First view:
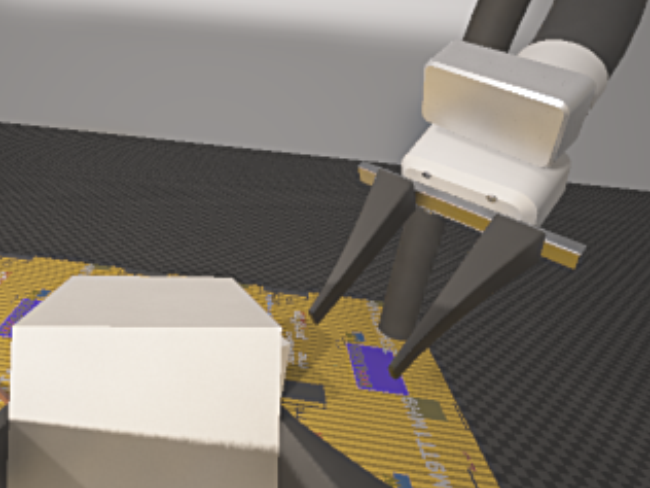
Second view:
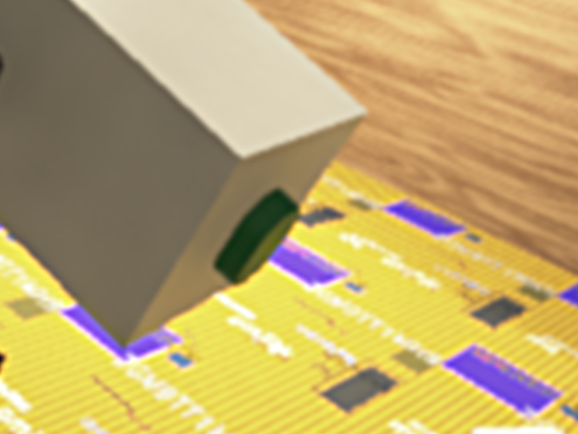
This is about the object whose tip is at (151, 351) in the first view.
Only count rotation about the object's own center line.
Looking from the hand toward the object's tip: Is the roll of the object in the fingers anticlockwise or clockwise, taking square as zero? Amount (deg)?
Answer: Anticlockwise, 1 degree
